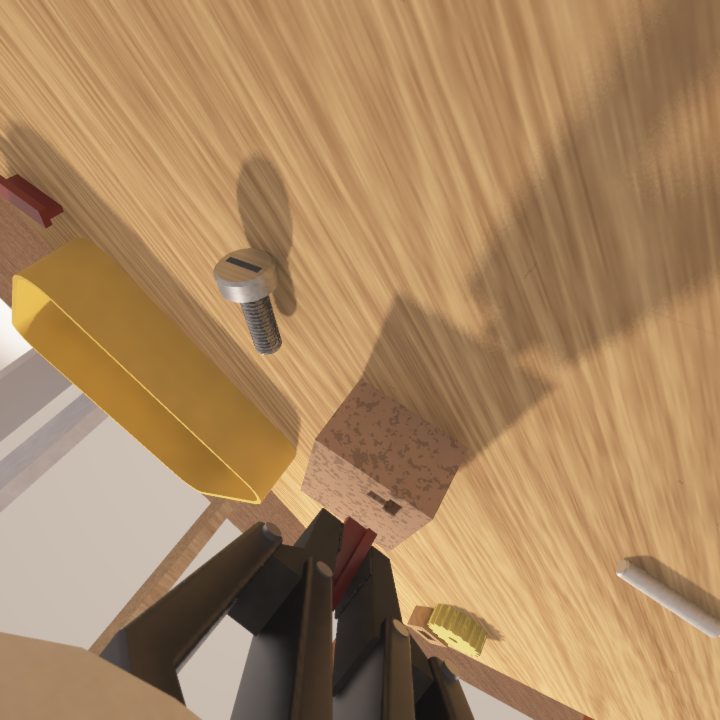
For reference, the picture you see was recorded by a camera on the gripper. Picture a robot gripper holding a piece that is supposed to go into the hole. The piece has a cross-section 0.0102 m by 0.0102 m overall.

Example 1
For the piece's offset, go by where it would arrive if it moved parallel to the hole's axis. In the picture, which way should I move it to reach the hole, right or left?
right
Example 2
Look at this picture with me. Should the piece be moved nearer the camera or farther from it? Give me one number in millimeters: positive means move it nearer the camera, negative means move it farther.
+2 mm
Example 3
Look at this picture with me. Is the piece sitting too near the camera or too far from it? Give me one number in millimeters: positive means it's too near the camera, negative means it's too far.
-2 mm
